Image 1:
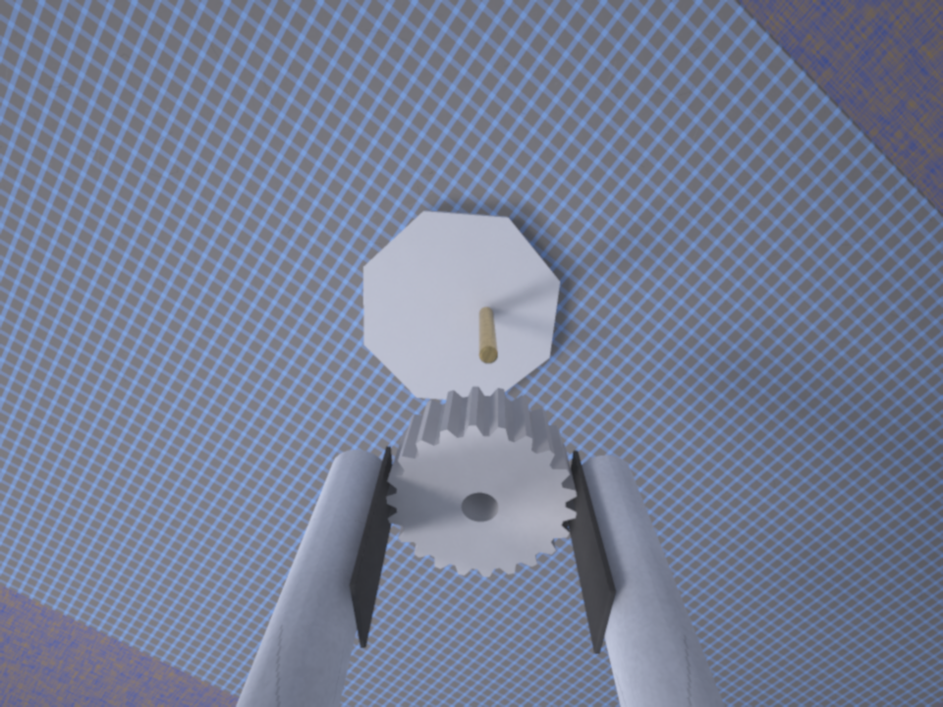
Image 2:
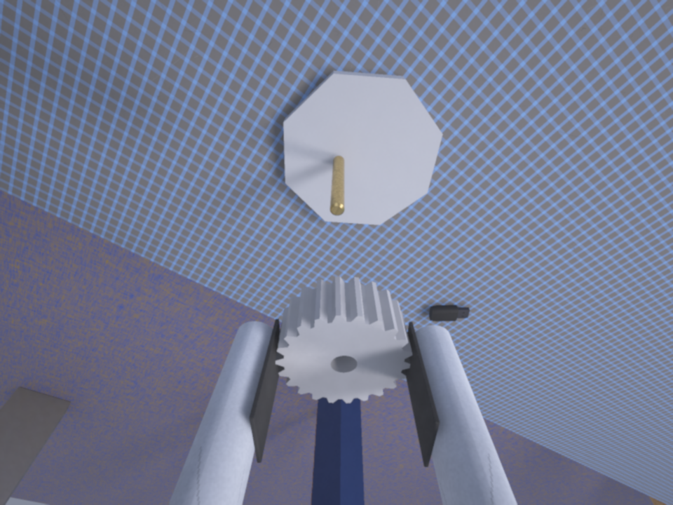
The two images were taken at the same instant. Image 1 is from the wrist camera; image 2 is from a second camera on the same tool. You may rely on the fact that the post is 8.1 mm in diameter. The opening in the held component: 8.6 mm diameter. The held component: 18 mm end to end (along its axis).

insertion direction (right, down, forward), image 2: [0.02, -0.62, 0.79]
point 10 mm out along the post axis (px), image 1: (489, 364)

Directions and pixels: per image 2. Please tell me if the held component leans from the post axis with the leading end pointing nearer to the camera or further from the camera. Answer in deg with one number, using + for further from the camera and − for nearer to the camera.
4

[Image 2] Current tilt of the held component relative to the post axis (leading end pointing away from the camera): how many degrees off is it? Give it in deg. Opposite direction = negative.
4
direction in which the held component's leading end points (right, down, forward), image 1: [0.05, -0.40, 0.91]
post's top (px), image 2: (337, 210)
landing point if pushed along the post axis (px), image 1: (480, 355)
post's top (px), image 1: (488, 356)
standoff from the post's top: 78.7 mm
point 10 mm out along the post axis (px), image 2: (336, 220)
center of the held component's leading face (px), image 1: (481, 460)
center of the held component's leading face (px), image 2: (342, 323)
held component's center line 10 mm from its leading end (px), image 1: (480, 485)
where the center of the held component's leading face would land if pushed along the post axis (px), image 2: (343, 210)
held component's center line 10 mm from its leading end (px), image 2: (343, 345)
